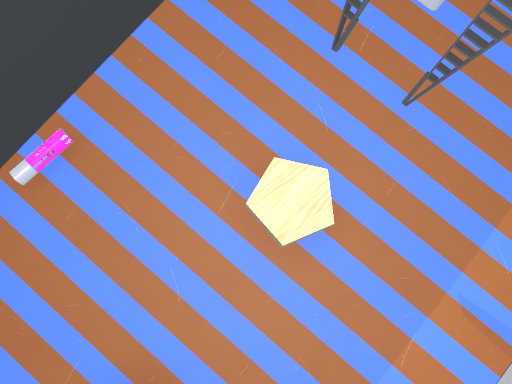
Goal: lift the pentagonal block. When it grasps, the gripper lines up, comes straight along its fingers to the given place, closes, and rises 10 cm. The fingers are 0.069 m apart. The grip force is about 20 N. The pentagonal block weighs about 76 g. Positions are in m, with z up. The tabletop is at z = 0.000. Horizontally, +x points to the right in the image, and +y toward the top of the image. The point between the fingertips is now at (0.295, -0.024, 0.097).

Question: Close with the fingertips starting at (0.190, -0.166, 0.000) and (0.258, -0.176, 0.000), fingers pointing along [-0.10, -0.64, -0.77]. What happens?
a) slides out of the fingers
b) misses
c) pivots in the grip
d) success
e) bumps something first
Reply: e
